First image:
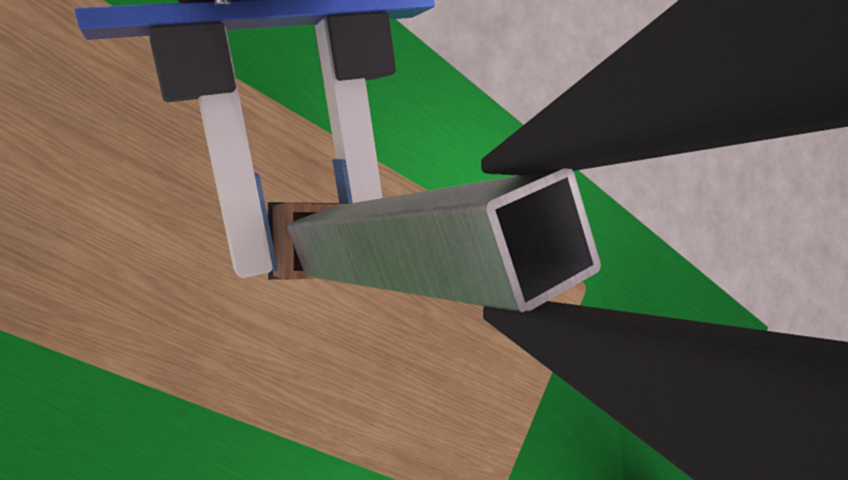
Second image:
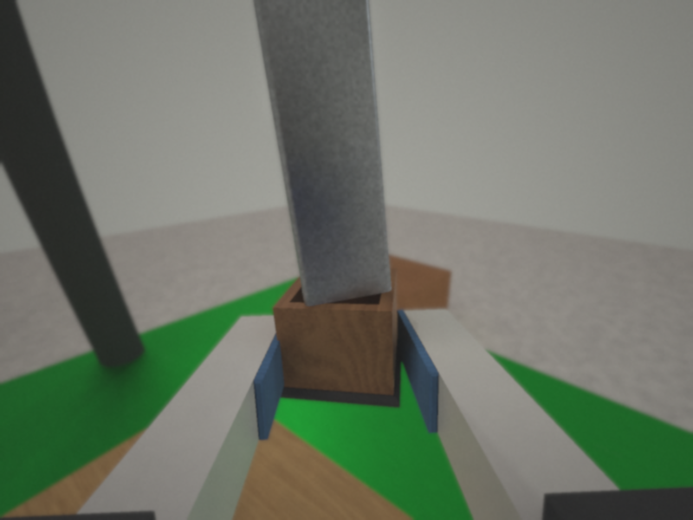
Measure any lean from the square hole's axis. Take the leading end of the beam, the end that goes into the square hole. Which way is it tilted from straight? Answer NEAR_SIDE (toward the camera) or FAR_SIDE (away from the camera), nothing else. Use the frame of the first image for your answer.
NEAR_SIDE
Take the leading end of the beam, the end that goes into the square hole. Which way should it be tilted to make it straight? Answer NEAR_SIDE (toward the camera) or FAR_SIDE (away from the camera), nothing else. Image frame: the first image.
FAR_SIDE
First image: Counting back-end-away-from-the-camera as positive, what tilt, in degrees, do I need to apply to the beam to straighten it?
-3 degrees
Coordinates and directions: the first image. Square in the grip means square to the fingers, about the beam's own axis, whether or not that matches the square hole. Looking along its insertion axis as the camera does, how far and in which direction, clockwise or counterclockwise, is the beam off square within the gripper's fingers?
It's 21° counterclockwise off square in the fingers.
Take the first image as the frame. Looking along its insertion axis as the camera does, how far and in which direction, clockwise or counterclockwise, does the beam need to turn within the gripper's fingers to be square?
It needs to turn 21° clockwise in the fingers.
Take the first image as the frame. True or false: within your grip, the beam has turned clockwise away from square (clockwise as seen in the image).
False
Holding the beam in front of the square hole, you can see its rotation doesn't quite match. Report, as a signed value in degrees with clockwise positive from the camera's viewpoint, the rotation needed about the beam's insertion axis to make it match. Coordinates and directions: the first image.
+21 degrees
